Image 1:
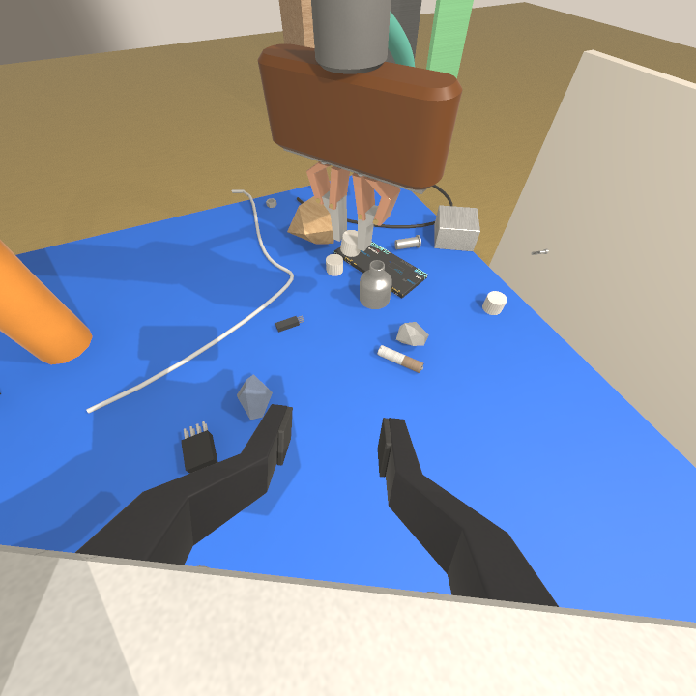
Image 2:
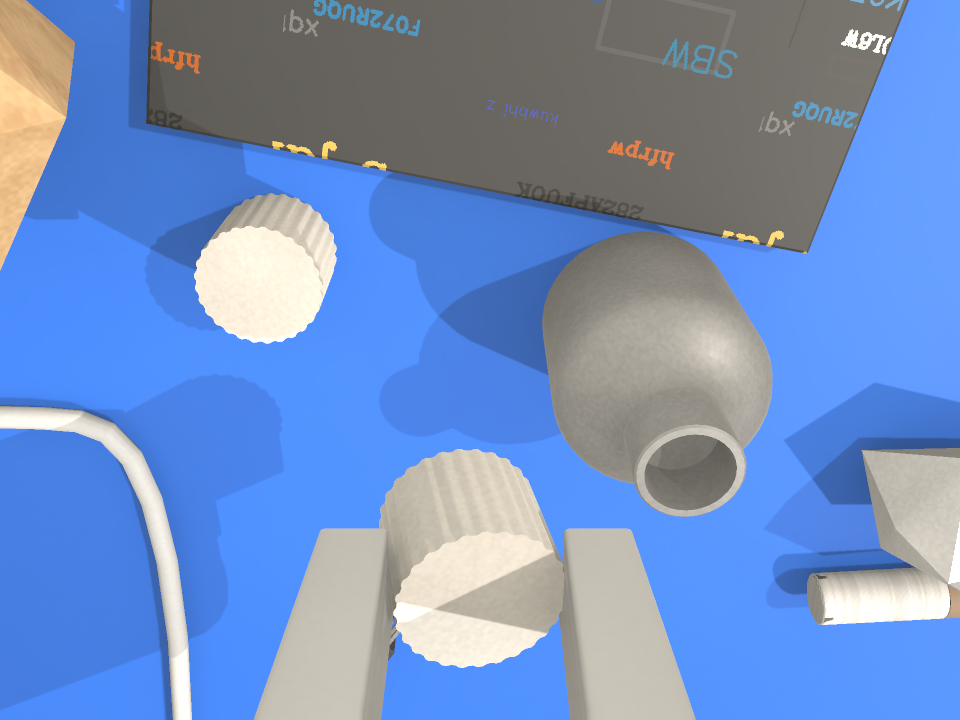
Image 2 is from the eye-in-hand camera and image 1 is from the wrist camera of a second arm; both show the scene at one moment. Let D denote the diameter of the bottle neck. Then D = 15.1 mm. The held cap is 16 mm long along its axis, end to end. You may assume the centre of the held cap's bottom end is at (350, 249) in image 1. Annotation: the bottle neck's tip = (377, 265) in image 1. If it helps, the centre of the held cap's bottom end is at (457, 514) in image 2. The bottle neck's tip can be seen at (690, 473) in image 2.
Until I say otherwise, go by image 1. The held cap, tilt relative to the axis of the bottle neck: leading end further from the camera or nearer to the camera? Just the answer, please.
Further
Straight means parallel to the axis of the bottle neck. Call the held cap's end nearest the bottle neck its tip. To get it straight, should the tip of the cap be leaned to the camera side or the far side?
Lean it 6° to the camera side.
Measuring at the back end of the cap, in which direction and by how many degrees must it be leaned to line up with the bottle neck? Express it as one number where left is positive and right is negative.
+10°
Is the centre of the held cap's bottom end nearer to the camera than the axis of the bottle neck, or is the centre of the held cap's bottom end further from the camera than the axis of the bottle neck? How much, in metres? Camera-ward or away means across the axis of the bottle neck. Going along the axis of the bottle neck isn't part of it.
Further, 0.0143 m
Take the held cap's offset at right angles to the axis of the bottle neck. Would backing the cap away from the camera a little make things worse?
Yes
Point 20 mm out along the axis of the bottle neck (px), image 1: (378, 248)
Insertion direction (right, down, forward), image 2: [0.00, -0.47, 0.88]
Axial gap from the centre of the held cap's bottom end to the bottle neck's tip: 0.0068 m
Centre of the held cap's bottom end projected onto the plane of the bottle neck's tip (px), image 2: (458, 482)
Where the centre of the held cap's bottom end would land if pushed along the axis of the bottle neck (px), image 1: (350, 254)
